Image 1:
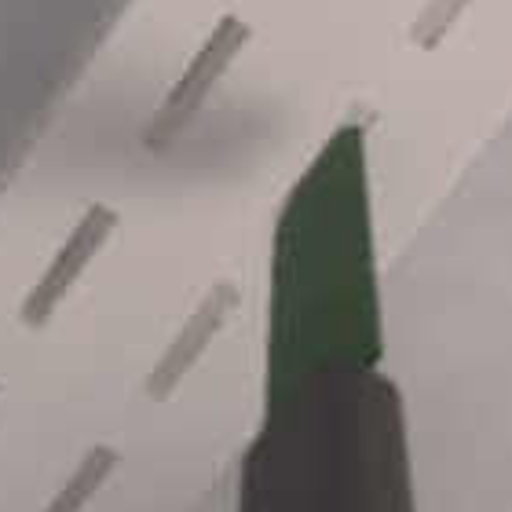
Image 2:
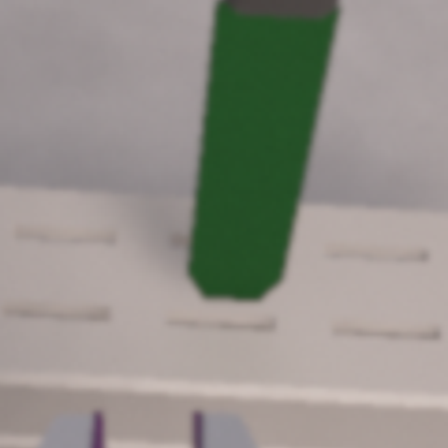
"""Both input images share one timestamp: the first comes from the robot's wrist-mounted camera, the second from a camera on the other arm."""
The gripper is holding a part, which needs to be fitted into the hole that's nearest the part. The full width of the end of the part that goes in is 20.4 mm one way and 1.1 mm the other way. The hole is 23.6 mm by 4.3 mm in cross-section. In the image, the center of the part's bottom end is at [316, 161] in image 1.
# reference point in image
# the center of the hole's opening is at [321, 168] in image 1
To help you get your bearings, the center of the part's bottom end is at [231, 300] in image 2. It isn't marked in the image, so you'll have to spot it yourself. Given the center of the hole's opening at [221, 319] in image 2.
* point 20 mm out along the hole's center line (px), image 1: [323, 222]
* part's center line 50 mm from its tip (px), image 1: [319, 318]
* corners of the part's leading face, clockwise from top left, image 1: [339, 127], [342, 129], [293, 193], [290, 191]
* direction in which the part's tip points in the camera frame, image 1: [-0.01, -0.42, 0.91]
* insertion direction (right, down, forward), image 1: [-0.01, -0.42, 0.91]
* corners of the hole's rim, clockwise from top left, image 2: [166, 309], [275, 315], [275, 330], [166, 324]
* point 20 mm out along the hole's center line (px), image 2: [230, 257]
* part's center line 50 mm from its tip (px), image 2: [259, 119]
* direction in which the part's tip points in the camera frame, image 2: [-0.05, 0.60, 0.80]
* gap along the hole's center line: 4 mm
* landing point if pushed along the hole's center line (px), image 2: [229, 312]
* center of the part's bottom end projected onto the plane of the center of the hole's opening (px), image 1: [316, 151]
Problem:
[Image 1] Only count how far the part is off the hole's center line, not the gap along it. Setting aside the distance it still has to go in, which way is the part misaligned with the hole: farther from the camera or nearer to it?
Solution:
Nearer
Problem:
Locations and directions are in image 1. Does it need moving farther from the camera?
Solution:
Yes.
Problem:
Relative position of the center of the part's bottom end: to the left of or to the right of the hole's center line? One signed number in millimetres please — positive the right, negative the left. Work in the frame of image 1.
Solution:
-1
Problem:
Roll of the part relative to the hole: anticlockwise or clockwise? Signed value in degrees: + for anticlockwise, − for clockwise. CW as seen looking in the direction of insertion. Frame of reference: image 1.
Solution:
0
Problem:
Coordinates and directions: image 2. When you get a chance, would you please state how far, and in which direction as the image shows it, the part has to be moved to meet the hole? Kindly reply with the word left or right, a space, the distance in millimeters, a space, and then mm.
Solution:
left 2 mm
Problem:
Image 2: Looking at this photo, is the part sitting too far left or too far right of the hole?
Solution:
It's sitting too far right.
